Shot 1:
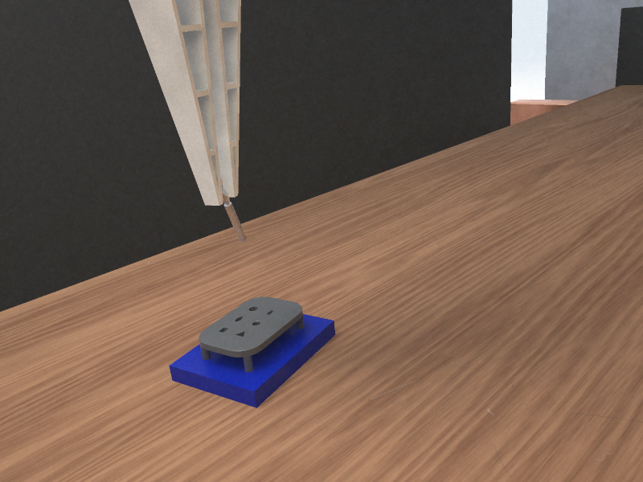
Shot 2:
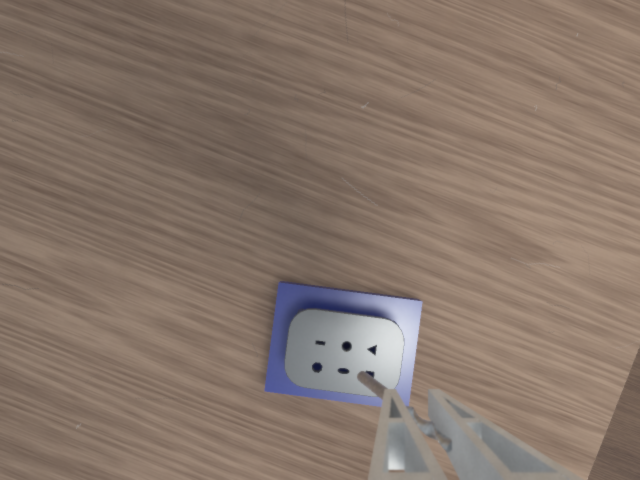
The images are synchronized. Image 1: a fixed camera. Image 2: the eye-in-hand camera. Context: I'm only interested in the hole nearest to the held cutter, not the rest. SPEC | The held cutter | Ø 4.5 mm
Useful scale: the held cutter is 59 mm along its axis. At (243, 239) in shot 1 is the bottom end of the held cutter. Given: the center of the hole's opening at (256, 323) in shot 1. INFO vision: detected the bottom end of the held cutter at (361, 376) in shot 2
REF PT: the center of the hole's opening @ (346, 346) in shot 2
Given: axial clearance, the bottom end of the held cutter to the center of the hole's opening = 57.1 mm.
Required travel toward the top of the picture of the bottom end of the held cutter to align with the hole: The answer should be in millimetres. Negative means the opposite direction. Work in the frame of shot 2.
-2.3

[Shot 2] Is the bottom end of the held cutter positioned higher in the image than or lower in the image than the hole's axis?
higher

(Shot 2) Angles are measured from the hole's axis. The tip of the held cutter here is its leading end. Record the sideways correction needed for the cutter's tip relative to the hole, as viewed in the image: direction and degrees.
Right, 20°

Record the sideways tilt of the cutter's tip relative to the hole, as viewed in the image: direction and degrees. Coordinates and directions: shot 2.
Left, 20°

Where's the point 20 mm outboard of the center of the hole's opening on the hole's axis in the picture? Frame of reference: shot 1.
(251, 294)

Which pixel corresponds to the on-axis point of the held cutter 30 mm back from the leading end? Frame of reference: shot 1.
(225, 198)

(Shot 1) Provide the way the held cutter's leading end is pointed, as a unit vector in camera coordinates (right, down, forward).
[0.24, 0.75, 0.61]

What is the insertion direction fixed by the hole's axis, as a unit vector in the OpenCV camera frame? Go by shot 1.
[0.10, 0.93, 0.35]

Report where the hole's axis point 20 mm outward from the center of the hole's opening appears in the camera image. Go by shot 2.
(348, 356)

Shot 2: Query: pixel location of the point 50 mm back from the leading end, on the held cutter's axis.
(432, 430)

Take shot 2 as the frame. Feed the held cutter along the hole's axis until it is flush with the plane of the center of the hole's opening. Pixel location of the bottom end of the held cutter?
(353, 342)

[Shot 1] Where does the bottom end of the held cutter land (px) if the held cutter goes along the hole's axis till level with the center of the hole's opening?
(256, 326)
